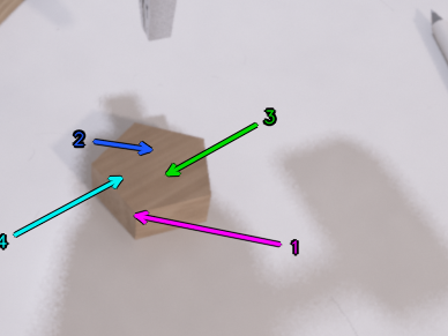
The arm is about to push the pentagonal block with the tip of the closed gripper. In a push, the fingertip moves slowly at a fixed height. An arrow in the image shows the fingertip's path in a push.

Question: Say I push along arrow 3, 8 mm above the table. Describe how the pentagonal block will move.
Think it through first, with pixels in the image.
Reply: The push goes from (255, 125) to (168, 173).
In the image, it goes mostly left.
The center of mass is at (154, 178).
The push's line passes through the center of mass.
Pushing left, through the center of mass, slides it with almost no turn.
Answer: It slides along with almost no turn.
